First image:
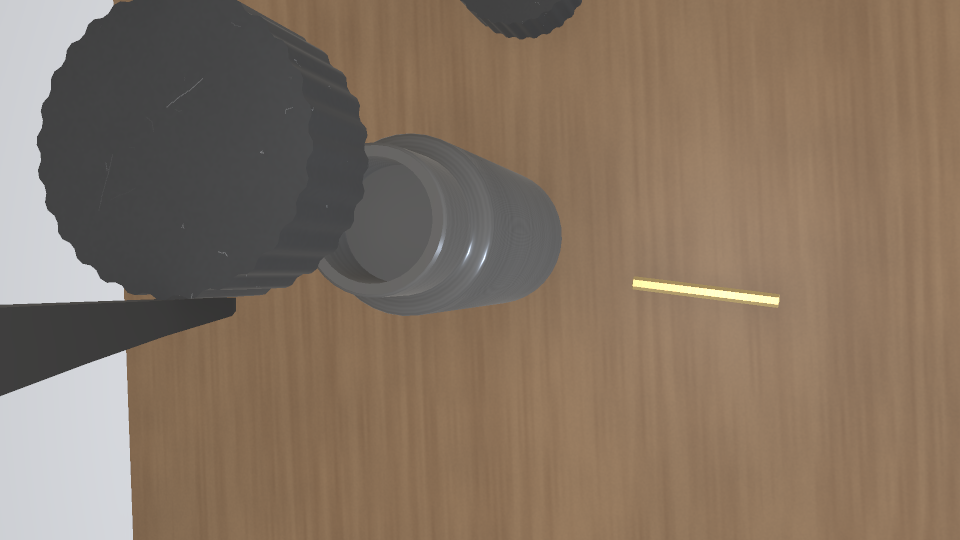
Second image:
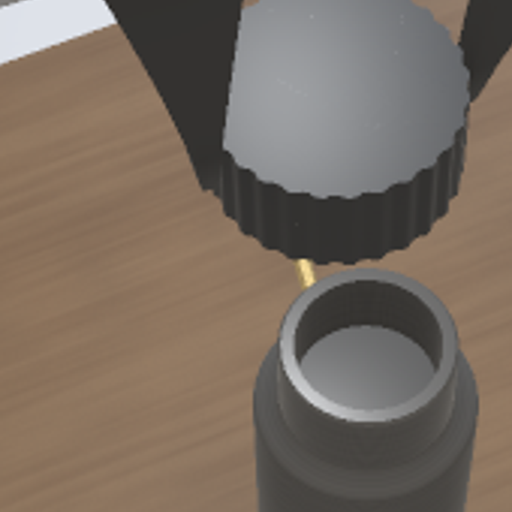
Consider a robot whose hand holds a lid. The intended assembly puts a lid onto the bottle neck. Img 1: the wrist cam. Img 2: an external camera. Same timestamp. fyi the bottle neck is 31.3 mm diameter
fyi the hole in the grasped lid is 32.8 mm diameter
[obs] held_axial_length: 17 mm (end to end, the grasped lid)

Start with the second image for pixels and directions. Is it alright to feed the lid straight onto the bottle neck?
Not yet. Shift the lid 6 mm right. Then slide it straight on.
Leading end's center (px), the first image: (241, 160)
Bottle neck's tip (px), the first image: (371, 219)
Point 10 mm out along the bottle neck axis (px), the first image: (351, 217)
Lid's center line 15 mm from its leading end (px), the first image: (180, 145)
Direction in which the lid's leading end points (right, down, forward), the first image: [0.26, 0.00, 0.97]
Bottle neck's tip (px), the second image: (368, 344)
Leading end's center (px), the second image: (335, 156)
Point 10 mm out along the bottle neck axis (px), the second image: (369, 314)
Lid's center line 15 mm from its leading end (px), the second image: (335, 96)
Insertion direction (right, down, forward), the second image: [-0.02, 0.46, 0.89]
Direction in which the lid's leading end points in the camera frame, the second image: [-0.01, 0.47, 0.88]
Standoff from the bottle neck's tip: 55 mm
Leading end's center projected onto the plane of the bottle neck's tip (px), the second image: (332, 340)
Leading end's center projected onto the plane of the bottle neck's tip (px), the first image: (385, 192)
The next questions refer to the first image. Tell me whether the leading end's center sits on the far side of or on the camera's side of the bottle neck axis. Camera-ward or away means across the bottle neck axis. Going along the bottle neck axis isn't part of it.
Camera's side
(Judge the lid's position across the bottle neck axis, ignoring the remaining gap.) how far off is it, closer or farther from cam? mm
closer, 2 mm
